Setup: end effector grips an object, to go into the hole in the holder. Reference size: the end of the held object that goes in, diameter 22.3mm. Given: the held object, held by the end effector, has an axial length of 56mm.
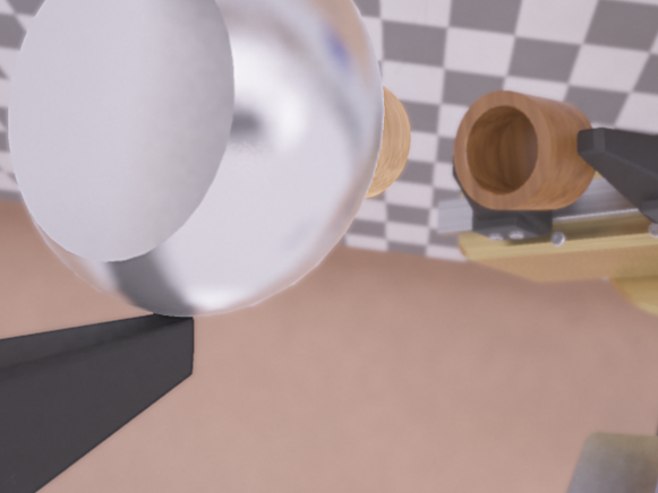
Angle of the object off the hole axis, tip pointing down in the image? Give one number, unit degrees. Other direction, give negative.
2

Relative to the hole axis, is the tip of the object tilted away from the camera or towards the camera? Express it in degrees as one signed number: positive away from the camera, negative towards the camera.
16

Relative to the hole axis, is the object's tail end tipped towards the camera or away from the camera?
towards

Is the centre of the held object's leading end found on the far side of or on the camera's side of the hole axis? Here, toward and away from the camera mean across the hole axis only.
camera's side

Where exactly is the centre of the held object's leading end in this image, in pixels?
(360, 140)

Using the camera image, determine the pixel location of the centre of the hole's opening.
(499, 149)

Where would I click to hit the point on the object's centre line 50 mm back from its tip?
(149, 107)

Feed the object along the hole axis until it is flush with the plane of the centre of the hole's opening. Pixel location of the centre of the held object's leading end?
(542, 156)
